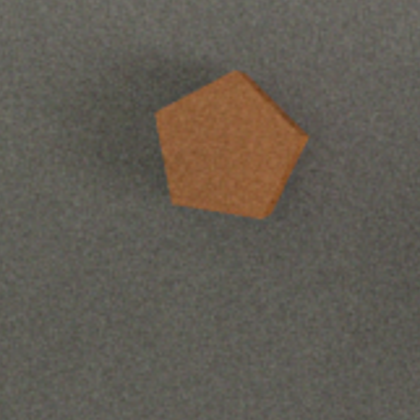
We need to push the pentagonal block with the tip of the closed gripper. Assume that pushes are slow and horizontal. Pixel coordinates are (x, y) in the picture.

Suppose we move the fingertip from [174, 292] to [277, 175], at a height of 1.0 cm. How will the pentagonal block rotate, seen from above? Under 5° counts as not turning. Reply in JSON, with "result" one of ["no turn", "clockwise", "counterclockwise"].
{"result": "counterclockwise"}
